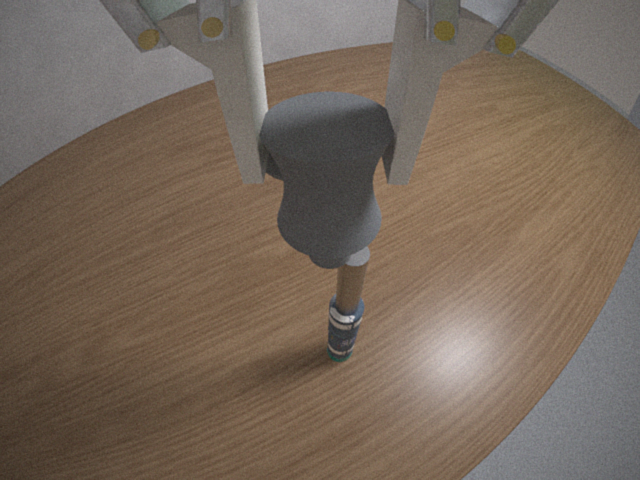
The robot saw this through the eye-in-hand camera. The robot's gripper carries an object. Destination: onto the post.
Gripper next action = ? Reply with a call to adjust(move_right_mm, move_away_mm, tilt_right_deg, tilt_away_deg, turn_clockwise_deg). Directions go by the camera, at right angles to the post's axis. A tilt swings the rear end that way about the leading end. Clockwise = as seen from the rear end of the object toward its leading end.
adjust(10.7, 4.4, 2, 0, 0)
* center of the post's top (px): (354, 252)
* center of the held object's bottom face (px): (329, 250)
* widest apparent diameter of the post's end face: 31 px
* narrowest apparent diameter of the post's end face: 25 px
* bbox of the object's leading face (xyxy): [308, 233, 351, 269]
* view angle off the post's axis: 35°
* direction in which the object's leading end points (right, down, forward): [0.04, 0.61, 0.80]
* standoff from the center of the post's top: 6.3 mm
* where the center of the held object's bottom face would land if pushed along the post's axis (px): (329, 259)
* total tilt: 2°
